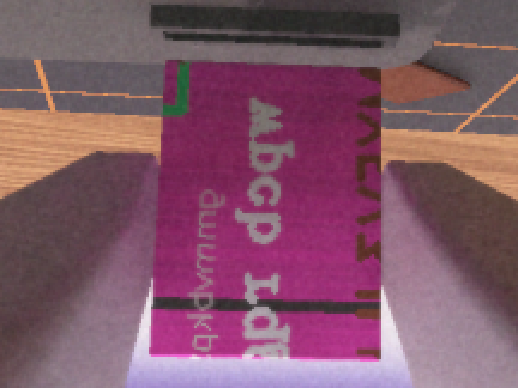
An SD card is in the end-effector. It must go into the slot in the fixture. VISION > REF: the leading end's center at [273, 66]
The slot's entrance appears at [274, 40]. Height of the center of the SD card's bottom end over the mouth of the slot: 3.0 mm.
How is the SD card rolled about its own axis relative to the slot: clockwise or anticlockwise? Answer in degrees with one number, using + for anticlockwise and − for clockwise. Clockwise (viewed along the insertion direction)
0
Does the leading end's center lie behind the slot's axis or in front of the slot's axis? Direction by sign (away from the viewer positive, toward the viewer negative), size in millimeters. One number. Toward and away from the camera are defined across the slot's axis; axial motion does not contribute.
0
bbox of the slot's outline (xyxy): [163, 31, 385, 48]
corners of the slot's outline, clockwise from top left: [163, 31], [385, 40], [382, 48], [164, 39]
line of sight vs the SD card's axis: 73°
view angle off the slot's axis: 71°
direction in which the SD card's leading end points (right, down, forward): [0.02, -0.96, 0.26]
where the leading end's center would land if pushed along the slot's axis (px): [274, 41]
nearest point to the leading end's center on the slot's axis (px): [274, 65]
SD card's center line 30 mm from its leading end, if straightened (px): [266, 339]
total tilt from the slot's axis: 0°
